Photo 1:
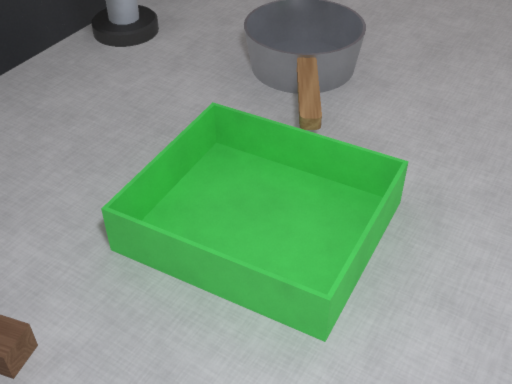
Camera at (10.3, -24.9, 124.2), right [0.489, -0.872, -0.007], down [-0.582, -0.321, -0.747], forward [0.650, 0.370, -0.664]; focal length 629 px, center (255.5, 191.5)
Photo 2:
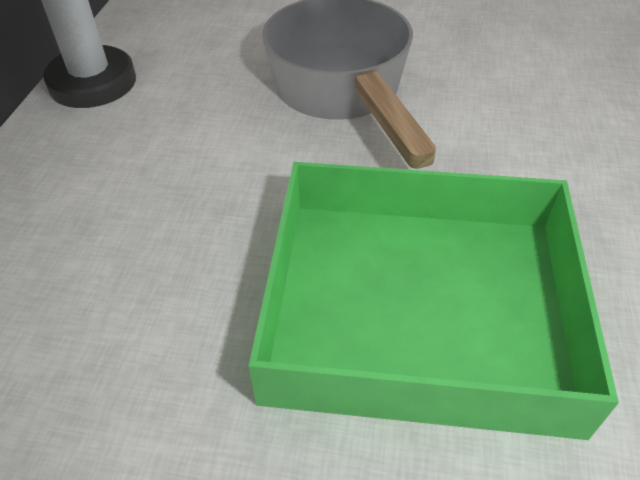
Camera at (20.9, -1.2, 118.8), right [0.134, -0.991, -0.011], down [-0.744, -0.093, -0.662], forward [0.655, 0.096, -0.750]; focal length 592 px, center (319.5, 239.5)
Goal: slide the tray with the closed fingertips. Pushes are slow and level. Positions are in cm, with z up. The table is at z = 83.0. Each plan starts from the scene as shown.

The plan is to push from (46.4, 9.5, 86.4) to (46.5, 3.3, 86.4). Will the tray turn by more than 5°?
No.

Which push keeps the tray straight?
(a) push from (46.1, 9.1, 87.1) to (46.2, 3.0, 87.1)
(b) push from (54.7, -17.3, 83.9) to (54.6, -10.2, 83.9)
(a)
